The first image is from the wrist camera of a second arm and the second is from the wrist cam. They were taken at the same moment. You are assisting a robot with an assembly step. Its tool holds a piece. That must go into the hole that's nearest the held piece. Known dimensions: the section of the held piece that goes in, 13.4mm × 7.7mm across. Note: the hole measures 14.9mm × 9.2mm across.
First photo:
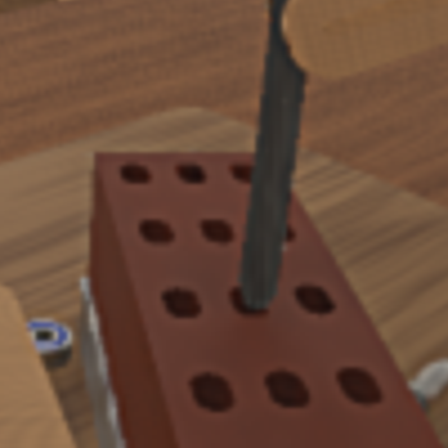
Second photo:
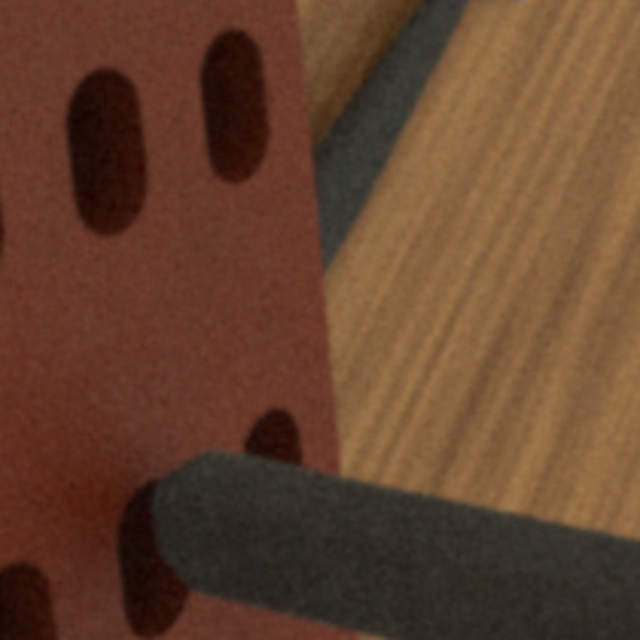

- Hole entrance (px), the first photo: (248, 301)
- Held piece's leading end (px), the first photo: (254, 302)
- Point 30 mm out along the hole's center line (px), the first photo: (262, 190)
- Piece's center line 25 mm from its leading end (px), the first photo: (268, 207)
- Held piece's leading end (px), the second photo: (172, 513)
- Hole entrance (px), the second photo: (155, 558)
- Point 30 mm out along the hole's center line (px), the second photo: (441, 607)
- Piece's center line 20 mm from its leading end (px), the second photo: (358, 556)
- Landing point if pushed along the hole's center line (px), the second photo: (149, 509)
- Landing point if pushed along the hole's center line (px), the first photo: (253, 311)
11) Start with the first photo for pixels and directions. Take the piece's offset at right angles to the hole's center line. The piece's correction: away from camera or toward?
Away from the camera.
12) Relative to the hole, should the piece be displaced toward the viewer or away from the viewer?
Away from the viewer
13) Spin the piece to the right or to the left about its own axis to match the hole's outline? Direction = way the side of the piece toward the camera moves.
Left
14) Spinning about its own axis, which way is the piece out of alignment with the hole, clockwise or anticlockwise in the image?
It's out anticlockwise.
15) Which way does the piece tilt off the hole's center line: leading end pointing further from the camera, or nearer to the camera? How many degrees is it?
3° nearer
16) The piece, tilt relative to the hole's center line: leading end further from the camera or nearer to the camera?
Nearer
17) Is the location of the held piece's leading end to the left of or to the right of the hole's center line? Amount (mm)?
1.5 mm right
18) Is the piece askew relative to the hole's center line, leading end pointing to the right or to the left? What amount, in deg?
1° left
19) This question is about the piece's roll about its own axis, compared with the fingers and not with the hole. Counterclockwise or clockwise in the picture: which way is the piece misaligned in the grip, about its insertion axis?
counterclockwise
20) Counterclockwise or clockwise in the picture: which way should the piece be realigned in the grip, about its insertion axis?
clockwise
